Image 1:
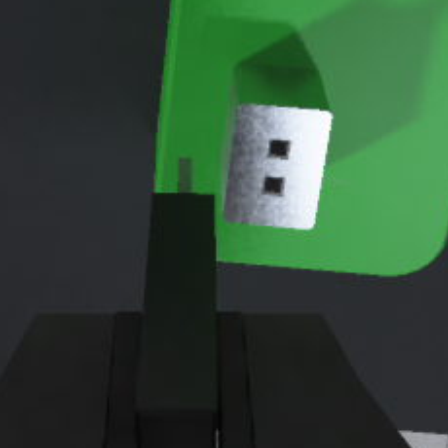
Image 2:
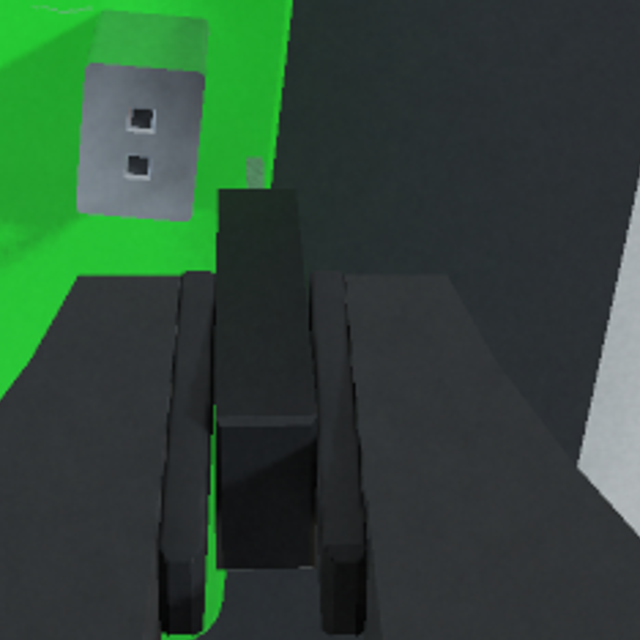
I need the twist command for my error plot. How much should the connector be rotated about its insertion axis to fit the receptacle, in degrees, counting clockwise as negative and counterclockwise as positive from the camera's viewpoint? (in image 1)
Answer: -6°

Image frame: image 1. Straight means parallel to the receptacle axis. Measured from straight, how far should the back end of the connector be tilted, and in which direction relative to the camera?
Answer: 4°, toward the camera

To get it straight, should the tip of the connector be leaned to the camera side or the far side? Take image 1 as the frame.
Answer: Lean it 4° to the far side.

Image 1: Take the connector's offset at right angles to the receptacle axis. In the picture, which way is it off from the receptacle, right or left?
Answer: left

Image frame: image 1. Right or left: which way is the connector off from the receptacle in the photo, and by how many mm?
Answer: Left, 7.4 mm

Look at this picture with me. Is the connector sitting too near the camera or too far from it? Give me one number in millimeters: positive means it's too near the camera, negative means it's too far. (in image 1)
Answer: +1.6 mm
